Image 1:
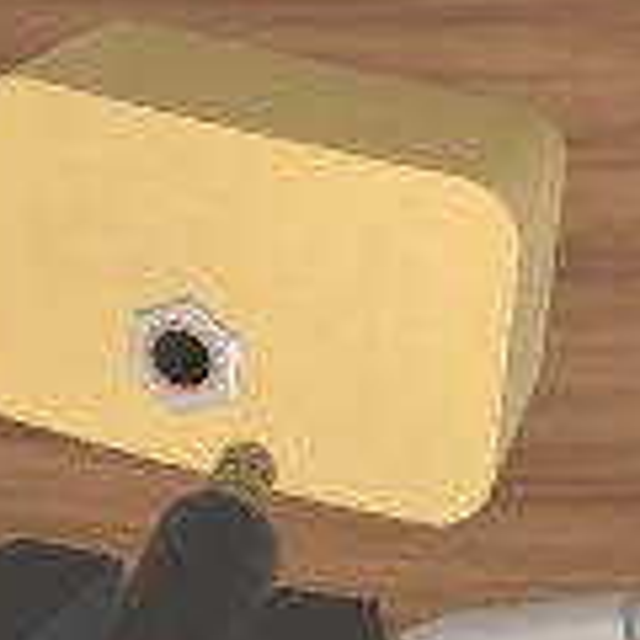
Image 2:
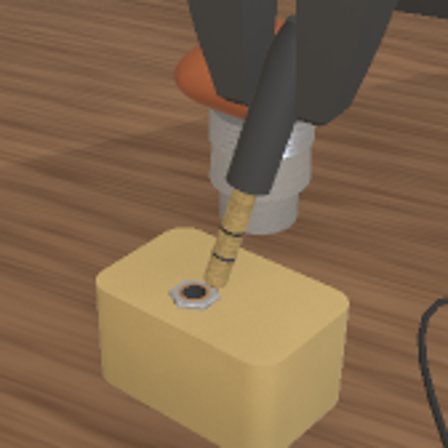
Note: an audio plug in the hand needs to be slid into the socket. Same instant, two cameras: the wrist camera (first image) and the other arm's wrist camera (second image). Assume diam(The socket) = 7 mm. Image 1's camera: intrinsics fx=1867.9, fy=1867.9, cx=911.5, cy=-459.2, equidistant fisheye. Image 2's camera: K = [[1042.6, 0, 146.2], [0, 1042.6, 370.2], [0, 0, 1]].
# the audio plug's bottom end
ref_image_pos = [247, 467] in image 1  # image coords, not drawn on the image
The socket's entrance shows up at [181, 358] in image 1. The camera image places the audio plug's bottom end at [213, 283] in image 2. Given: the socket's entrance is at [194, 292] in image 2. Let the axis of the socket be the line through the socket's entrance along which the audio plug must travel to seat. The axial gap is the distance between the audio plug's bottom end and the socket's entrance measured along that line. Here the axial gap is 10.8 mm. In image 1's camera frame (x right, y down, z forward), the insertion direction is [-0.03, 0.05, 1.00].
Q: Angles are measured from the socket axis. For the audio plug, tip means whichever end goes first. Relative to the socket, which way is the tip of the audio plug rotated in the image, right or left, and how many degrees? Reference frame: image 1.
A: Left, 12.4 degrees
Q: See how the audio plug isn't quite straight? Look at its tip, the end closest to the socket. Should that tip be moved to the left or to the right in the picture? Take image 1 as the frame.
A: Right
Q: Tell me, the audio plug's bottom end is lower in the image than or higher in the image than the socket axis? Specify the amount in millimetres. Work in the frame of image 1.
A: lower, 7.5 mm
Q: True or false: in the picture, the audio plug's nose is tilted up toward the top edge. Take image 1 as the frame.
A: False
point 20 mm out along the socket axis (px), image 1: [117, 426]
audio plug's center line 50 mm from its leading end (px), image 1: [190, 624]
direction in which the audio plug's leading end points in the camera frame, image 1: [-0.25, 0.22, 0.94]
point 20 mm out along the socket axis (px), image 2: [194, 230]
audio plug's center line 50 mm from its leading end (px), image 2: [274, 108]
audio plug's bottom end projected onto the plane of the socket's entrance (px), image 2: [213, 317]
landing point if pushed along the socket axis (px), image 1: [276, 428]
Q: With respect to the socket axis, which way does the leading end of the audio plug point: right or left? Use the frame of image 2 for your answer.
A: left
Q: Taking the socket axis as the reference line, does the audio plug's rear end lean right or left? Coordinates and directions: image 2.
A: right
